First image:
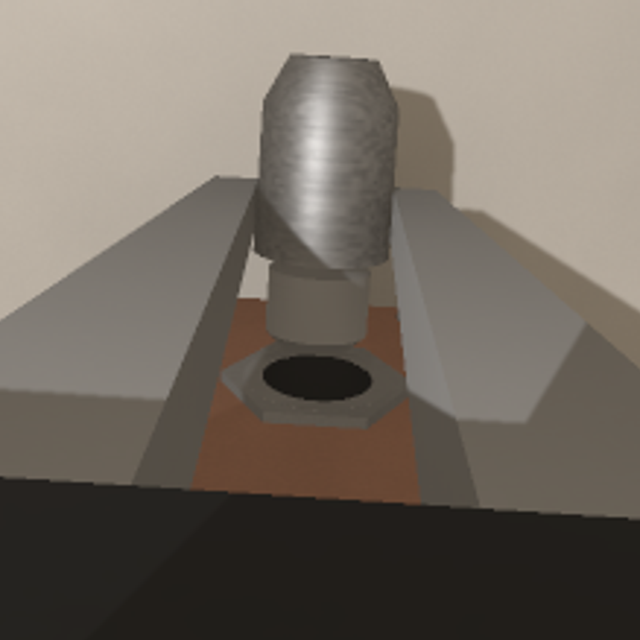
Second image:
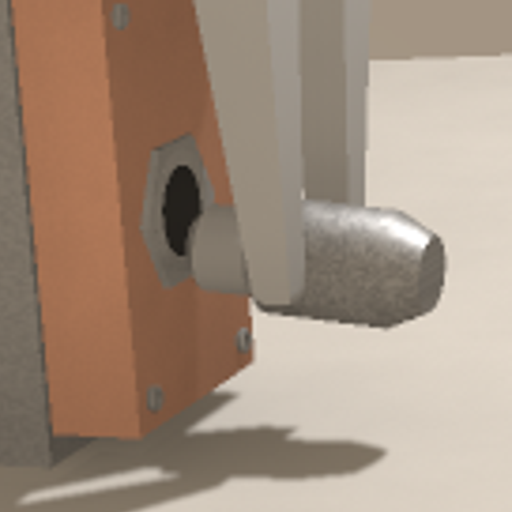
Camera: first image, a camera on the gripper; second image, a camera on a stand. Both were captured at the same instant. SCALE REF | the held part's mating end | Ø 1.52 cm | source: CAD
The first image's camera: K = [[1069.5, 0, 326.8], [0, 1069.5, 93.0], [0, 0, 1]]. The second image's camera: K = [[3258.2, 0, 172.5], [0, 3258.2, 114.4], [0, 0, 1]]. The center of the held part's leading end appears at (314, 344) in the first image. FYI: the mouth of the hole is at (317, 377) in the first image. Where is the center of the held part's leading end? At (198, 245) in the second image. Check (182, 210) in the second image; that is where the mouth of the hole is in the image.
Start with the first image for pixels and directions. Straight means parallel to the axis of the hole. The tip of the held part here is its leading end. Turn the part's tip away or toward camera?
away
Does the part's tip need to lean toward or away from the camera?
It needs to lean away from the camera.
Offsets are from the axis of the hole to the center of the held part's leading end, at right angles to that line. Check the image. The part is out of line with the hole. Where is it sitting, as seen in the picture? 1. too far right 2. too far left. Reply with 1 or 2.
2
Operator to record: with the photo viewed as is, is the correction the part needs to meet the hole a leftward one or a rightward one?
Rightward
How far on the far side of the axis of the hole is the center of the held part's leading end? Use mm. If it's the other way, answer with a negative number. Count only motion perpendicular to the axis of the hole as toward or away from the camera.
6.4
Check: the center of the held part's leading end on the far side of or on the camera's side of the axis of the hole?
far side
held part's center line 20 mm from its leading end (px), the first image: (323, 213)
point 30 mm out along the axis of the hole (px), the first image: (330, 175)
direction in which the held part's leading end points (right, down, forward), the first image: [-0.07, 1.00, 0.06]
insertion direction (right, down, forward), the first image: [-0.06, 0.99, 0.16]
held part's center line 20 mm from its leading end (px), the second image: (304, 258)
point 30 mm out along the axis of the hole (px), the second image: (341, 212)
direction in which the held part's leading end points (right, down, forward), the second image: [-0.91, -0.09, 0.41]
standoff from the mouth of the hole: 2.3 mm
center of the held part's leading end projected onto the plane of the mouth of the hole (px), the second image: (186, 245)
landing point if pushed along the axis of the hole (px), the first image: (313, 359)
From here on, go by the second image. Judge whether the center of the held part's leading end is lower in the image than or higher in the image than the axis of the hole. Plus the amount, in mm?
6.1 mm lower
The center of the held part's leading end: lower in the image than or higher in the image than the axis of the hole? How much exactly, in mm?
6.1 mm lower
